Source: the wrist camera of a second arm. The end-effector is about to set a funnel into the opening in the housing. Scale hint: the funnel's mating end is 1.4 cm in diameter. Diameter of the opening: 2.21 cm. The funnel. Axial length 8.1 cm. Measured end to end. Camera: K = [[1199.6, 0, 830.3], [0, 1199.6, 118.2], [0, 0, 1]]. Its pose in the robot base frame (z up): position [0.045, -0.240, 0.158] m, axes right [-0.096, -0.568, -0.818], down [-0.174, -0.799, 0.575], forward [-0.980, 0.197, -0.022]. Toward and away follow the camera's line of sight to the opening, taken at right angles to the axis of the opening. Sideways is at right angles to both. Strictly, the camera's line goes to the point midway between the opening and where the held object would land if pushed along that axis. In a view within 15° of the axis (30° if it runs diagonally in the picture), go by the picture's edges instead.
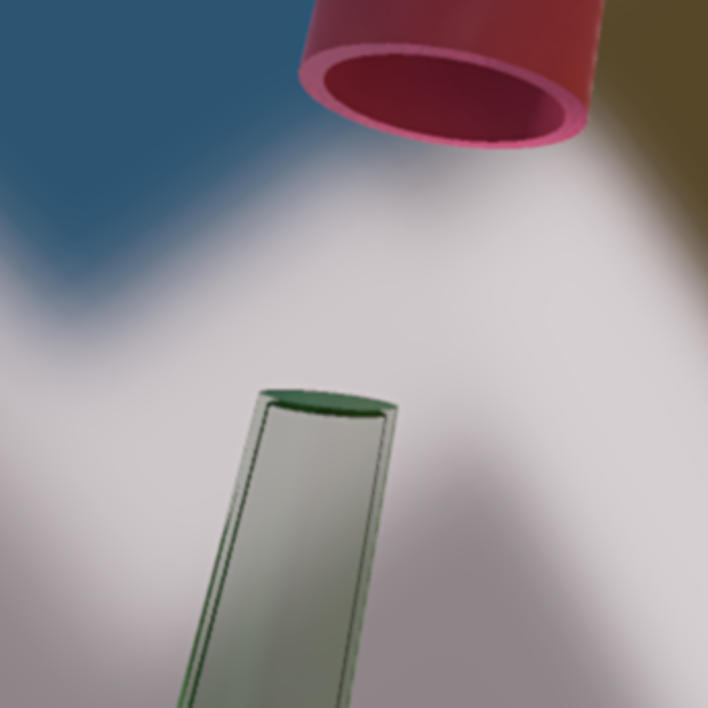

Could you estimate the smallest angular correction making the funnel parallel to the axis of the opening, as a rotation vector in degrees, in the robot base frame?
[6, 8, 8]
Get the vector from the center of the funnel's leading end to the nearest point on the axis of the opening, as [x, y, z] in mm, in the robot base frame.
[-1.4, -3.1, -3.7]
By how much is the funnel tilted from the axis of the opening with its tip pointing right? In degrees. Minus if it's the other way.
0.8
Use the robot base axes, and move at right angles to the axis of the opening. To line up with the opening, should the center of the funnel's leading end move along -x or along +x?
-x
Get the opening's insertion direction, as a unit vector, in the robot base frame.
[-0.20, 0.78, -0.59]
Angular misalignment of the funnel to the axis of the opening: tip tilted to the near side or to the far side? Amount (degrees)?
Near side, 13.0°
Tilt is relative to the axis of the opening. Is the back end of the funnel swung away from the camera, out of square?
Yes
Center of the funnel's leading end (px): [330, 399]
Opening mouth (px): [447, 102]
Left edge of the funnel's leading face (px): [259, 391]
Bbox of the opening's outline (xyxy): [323, 53, 565, 142]
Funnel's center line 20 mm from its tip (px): [278, 644]
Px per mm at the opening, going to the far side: 3.6
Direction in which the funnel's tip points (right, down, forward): [0.15, -0.98, 0.16]
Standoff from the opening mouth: 28 mm
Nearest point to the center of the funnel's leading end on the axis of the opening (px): [391, 404]
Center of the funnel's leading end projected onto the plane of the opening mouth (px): [391, 95]
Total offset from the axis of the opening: 5 mm
